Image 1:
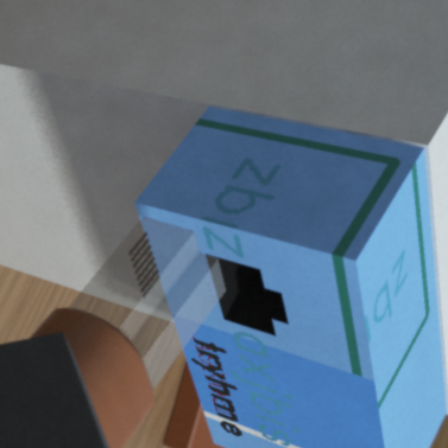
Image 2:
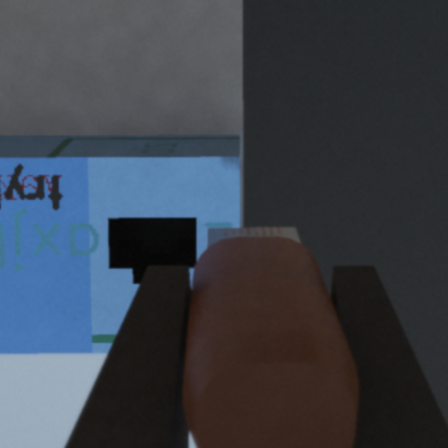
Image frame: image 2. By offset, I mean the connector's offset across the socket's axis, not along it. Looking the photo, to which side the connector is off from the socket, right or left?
Right
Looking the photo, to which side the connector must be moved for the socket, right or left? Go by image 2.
Left
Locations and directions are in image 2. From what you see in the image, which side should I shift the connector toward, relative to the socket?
The left
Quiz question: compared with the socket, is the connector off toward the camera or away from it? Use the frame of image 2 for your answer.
Toward it
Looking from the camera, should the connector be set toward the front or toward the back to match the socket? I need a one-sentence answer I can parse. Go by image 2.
It should be set toward the back.
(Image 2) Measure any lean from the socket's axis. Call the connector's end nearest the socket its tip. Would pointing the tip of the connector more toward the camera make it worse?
No
